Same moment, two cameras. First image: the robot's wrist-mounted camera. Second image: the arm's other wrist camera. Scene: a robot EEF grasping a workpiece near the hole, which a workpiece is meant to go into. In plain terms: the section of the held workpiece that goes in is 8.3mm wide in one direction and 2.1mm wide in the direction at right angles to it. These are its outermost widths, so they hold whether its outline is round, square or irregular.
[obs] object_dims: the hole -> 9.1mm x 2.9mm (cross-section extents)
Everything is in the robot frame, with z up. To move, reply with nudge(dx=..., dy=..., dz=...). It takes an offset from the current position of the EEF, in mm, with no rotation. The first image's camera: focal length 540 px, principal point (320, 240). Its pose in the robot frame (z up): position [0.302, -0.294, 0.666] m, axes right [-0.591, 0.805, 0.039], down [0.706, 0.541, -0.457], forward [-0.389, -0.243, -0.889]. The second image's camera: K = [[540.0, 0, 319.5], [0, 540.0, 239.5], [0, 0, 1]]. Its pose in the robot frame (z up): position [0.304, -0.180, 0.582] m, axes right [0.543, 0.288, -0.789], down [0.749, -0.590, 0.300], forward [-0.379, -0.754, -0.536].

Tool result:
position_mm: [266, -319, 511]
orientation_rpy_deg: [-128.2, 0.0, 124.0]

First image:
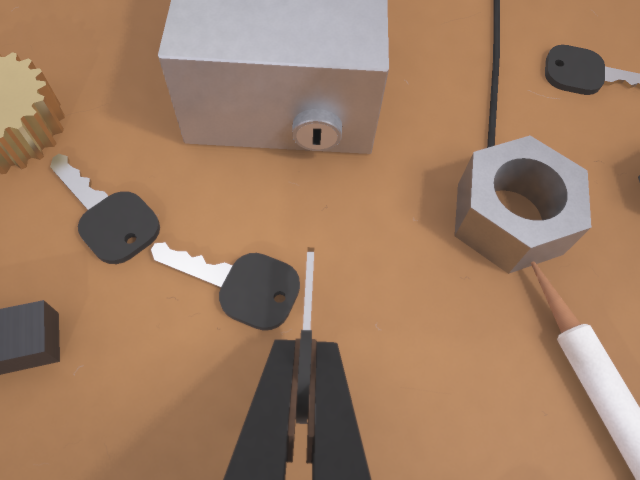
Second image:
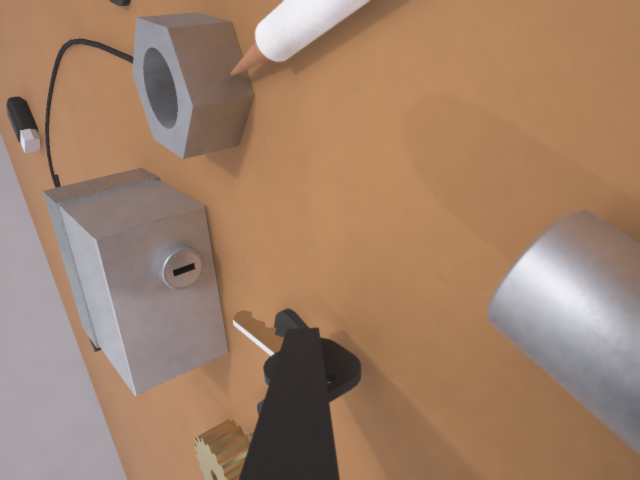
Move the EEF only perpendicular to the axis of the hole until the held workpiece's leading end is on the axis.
nudge(dx=0, dy=0, dz=0)

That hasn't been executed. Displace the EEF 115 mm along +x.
nudge(dx=115, dy=0, dz=0)
